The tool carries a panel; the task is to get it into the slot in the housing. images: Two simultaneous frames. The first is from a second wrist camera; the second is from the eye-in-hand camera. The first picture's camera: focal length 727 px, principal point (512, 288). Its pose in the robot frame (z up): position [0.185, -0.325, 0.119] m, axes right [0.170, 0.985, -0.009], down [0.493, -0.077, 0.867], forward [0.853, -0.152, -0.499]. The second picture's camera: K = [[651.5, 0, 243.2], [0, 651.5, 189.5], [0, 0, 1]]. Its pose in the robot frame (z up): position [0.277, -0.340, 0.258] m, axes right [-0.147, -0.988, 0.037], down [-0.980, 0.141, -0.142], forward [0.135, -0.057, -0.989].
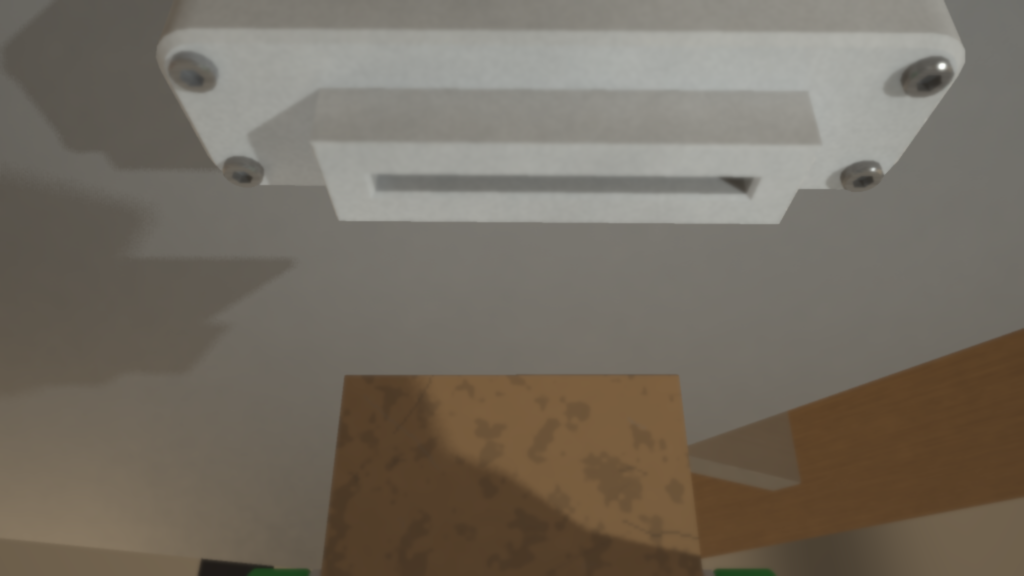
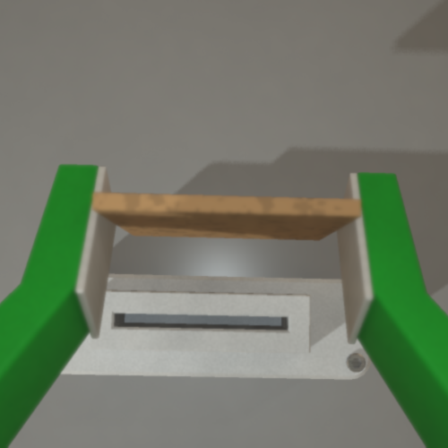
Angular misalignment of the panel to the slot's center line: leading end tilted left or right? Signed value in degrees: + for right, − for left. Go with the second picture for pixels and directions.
+0.6
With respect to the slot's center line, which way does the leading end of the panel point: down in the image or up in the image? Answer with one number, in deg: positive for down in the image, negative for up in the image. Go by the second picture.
+0.9
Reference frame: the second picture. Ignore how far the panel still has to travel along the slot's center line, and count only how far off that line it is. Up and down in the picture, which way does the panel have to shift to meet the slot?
Down
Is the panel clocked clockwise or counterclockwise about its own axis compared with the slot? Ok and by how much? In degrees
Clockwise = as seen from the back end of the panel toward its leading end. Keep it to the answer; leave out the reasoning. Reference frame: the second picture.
0.0°
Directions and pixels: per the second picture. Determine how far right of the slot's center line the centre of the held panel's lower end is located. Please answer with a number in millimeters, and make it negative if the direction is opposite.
+7.4
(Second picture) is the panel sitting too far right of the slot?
yes
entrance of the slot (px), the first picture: (561, 187)
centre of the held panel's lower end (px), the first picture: (511, 378)
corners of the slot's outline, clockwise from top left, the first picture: (369, 177), (755, 180), (747, 197), (374, 195)
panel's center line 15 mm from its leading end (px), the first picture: (511, 472)
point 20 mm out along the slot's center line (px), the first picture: (565, 314)
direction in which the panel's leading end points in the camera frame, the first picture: [0.00, -0.87, 0.49]
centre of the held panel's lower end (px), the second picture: (226, 232)
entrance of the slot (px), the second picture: (201, 321)
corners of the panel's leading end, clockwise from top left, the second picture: (134, 223), (319, 228), (319, 240), (133, 235)
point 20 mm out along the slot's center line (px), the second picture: (199, 326)
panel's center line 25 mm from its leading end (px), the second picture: (227, 222)
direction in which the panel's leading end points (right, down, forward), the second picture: [-0.03, 0.16, 0.99]
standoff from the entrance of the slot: 17.7 mm
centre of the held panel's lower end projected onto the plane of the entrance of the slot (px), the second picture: (226, 236)
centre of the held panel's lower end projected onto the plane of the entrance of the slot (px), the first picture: (512, 281)
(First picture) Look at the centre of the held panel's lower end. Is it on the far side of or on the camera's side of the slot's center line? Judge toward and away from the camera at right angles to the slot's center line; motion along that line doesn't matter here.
far side
